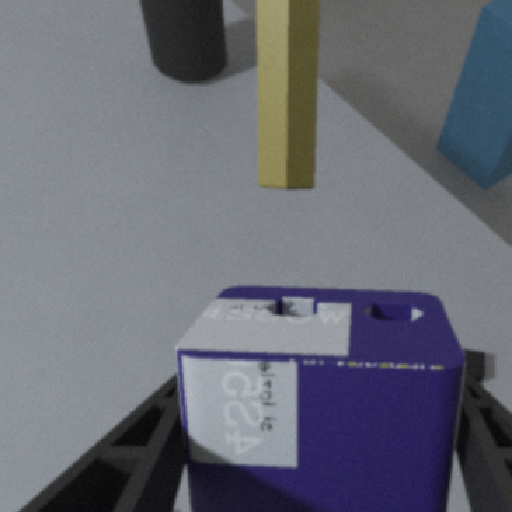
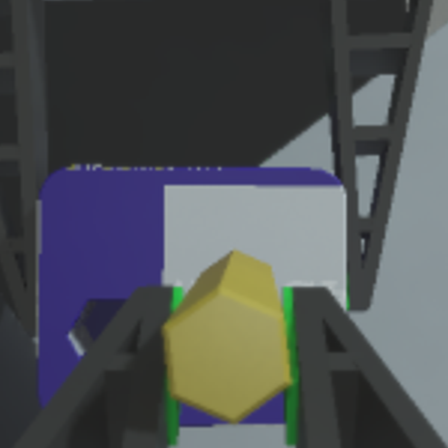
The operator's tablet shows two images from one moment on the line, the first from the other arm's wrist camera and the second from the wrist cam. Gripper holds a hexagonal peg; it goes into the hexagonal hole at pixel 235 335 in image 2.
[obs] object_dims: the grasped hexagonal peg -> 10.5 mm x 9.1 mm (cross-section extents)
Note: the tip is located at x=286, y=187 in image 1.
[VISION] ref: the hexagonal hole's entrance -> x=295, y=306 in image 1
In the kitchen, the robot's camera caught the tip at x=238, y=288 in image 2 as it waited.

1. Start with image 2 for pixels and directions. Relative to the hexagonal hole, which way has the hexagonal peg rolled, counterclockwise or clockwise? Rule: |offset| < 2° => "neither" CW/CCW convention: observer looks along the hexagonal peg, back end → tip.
Clockwise

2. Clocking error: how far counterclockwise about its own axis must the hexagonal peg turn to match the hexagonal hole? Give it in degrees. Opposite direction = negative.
24

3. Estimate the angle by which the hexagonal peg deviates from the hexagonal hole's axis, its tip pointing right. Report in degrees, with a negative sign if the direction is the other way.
1

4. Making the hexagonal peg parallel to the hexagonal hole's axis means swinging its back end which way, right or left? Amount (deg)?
1° right

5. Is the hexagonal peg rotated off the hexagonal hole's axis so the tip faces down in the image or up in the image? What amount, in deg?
1° up

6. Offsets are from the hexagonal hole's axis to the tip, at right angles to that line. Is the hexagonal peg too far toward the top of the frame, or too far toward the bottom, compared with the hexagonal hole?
Too far toward the top

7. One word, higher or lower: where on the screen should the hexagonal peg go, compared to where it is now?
lower
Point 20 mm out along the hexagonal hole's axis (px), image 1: x=294, y=203
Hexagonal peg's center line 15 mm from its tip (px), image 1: x=287, y=87
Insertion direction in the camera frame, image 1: [-0.03, 0.93, 0.37]
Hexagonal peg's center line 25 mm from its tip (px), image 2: x=235, y=306
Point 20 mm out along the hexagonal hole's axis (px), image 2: x=235, y=349
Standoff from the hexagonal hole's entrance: 23.8 mm
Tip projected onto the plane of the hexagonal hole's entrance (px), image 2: x=237, y=279
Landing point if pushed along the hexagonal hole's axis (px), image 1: x=288, y=321

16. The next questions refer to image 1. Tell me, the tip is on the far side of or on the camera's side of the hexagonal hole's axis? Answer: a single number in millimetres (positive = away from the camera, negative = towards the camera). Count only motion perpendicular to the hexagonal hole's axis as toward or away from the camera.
-8.4

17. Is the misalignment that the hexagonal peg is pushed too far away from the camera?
No
